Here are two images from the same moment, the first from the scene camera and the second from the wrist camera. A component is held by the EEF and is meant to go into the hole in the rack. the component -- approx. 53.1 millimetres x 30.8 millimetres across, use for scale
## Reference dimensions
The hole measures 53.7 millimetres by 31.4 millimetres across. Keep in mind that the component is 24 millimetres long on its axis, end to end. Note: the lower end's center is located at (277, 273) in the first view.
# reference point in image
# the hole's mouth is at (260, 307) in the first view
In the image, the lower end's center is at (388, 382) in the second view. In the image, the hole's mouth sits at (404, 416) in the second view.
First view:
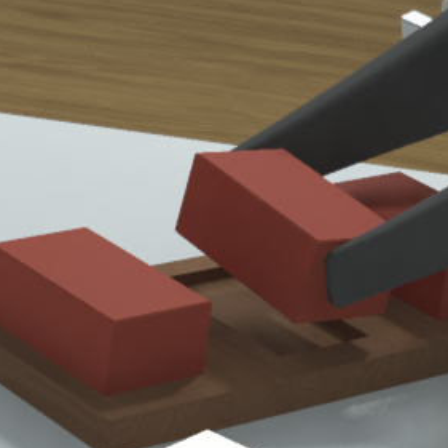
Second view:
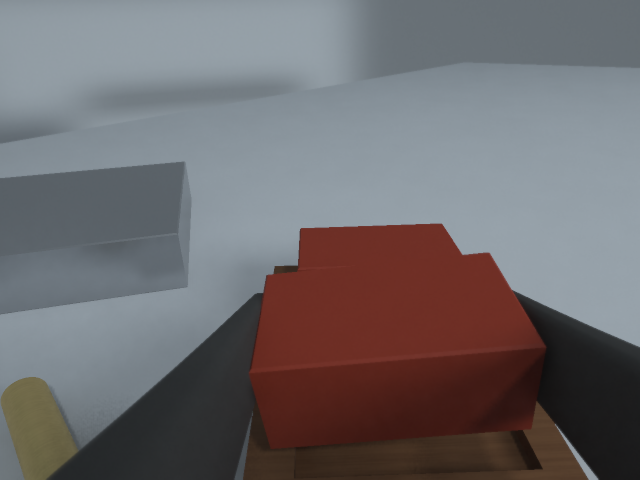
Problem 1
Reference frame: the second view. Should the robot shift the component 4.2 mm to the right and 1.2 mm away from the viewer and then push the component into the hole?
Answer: Not yet. Tilt the component's top 4 degrees to the right and 6 degrees away from the viewer, pivoting on its lower end. Then make that move, and guide it straight in.
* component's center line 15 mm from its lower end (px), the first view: (291, 222)
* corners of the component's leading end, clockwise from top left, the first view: (176, 232), (261, 227), (380, 315), (294, 323)
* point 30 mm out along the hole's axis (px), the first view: (274, 203)
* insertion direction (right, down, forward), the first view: [-0.11, 0.92, 0.37]
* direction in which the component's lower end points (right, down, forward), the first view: [-0.24, 0.89, 0.38]
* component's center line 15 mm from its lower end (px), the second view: (385, 334)
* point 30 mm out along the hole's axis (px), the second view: (412, 315)
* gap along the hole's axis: 11.6 mm
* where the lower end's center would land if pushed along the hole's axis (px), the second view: (387, 418)
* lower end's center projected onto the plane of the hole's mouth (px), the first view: (271, 313)
